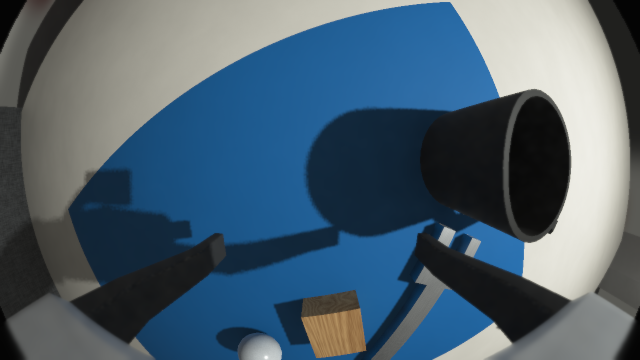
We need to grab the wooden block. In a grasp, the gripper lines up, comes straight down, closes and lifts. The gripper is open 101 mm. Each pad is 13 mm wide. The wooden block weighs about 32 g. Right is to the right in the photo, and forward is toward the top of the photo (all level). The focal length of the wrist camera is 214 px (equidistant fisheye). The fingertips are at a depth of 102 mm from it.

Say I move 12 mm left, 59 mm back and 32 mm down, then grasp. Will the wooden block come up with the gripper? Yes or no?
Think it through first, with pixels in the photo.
Open fingertips: [239, 296] and [371, 299]
Their height above the table: 12 mm
Way in: clear.
The fingers overlap it by 11 mm from their tips.
They meet a corner or a slope.
That's too steep for friction to hold.
Answer: No

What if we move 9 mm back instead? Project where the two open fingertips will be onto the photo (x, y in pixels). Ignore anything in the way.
[227, 260] and [413, 260]
